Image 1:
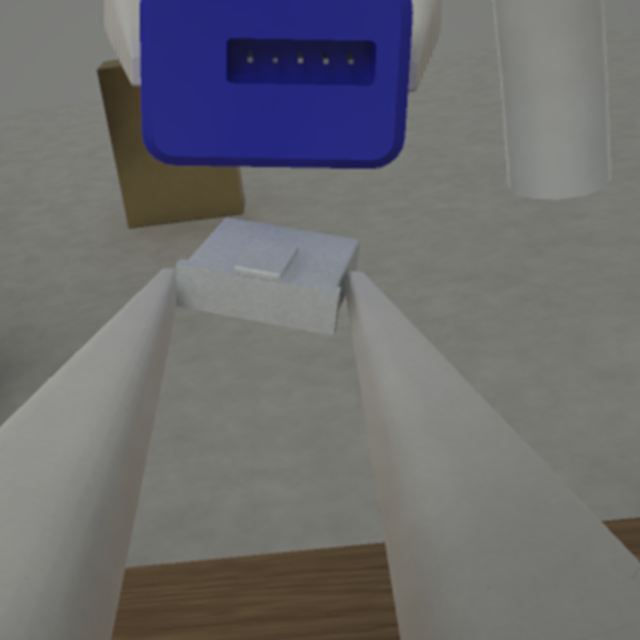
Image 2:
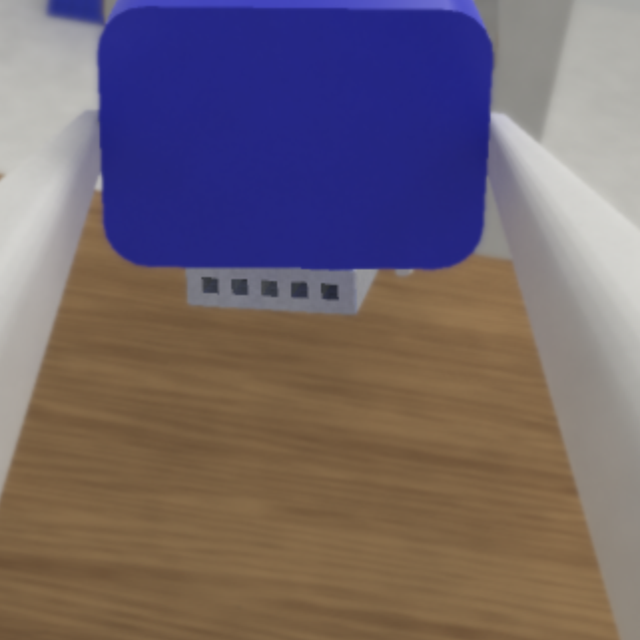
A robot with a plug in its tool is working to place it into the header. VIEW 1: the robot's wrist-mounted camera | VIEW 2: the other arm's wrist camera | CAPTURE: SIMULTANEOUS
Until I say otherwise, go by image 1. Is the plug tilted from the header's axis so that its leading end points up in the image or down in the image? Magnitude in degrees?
up, 3°
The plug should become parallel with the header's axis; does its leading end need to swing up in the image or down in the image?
down
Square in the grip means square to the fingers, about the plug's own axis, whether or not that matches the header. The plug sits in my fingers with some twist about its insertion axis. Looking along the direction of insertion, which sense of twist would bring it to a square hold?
Counterclockwise
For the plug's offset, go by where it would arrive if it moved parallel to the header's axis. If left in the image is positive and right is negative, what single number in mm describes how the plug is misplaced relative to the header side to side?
+1.6 mm
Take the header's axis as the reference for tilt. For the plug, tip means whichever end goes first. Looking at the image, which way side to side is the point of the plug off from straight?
Right
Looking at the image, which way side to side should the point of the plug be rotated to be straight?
Left
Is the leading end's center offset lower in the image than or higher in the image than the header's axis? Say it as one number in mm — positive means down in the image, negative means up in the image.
+31.0
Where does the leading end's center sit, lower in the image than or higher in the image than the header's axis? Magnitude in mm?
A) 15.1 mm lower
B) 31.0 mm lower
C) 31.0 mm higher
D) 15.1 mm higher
B
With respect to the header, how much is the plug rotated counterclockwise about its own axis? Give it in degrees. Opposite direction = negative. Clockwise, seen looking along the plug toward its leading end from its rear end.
-4
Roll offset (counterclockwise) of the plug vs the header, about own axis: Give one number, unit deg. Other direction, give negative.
-4
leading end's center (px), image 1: [290, 245]
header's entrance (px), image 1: [300, 62]
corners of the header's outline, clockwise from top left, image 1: [226, 37], [376, 40], [374, 85], [225, 83]
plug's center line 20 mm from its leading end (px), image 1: [260, 290]
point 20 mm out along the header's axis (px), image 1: [304, 83]
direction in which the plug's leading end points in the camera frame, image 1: [0.26, -0.36, 0.90]
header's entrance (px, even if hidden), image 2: [261, 78]
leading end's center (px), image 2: [269, 288]
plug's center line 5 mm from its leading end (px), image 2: [279, 274]
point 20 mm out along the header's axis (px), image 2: [265, 32]
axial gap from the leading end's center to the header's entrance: 3.2 mm
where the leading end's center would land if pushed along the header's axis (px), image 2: [268, 299]
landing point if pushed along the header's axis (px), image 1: [289, 240]
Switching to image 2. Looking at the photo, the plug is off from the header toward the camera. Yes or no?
No
